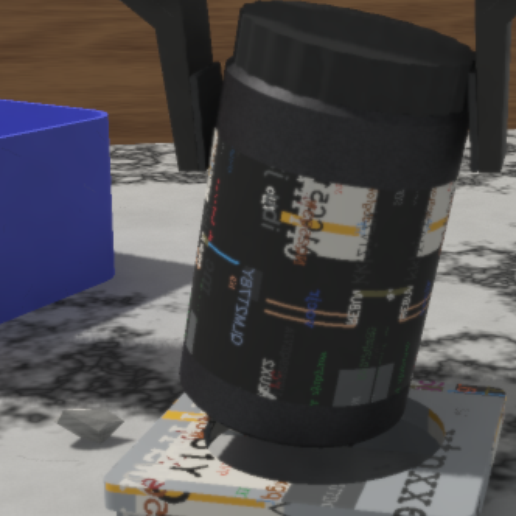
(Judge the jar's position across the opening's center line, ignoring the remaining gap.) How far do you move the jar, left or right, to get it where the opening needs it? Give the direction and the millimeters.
9 mm right
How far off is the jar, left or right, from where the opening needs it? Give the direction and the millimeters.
9 mm left
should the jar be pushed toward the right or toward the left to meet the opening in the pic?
toward the right
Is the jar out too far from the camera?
Yes
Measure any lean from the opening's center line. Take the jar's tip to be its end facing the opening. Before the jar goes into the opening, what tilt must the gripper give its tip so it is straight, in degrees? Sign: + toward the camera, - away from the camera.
+6°
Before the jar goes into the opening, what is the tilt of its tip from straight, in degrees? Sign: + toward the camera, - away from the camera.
-6°
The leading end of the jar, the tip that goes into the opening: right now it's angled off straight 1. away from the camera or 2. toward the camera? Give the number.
1
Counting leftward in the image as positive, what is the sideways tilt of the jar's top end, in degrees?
-9°
